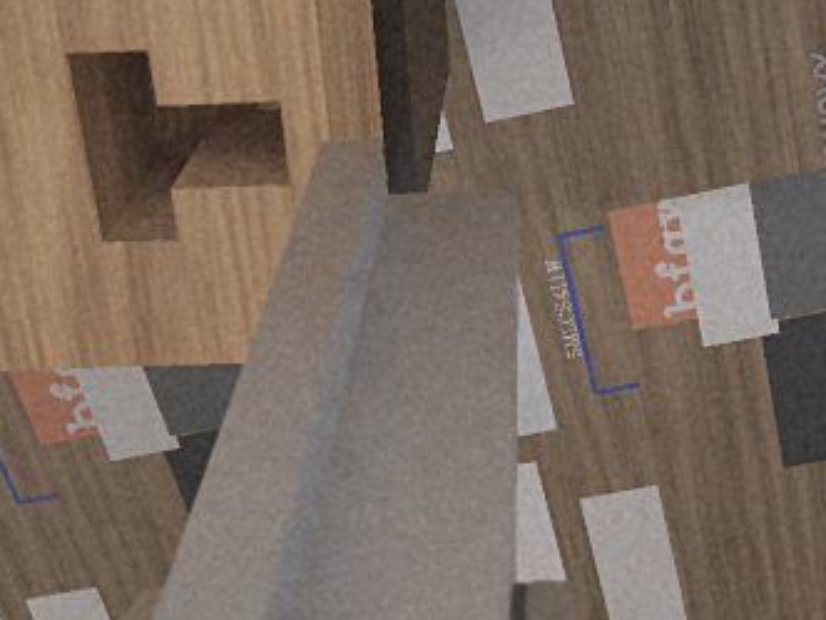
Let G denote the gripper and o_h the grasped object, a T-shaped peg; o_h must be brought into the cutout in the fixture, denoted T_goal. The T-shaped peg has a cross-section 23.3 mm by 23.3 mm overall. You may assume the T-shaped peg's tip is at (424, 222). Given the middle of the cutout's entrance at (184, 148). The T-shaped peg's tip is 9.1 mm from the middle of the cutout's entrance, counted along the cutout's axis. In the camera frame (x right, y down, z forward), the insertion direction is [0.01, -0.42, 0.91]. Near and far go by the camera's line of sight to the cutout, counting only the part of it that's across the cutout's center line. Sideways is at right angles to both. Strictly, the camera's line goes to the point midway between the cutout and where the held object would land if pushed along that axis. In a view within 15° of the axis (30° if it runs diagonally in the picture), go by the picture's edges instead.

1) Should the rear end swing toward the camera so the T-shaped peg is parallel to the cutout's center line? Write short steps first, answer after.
If it were straight, the T-shaped peg would be seen about 24° from end-on
It's seen about 27° from end-on
Its rear end leans 27 - 24 = 3° away from the camera, so its tip points toward the camera
=> Yes
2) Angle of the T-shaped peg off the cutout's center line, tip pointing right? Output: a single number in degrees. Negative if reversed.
-1
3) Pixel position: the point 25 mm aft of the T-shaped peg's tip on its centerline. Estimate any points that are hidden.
(409, 323)
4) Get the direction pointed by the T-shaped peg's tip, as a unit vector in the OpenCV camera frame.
[0.01, -0.46, 0.89]
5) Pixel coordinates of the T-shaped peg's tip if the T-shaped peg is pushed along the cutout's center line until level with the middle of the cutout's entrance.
(429, 194)
